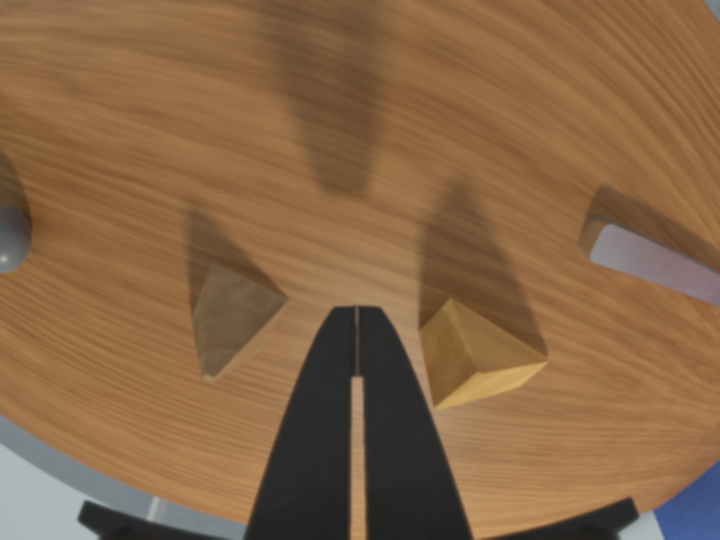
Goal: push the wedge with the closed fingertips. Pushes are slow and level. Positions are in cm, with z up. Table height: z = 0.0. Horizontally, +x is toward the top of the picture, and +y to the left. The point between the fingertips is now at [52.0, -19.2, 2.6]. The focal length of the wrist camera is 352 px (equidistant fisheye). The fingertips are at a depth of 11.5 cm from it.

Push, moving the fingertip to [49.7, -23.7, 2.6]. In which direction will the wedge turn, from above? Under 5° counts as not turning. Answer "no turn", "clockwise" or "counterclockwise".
clockwise

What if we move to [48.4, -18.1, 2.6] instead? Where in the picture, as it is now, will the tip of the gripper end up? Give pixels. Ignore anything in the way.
[329, 383]

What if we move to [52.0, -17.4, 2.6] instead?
[299, 309]
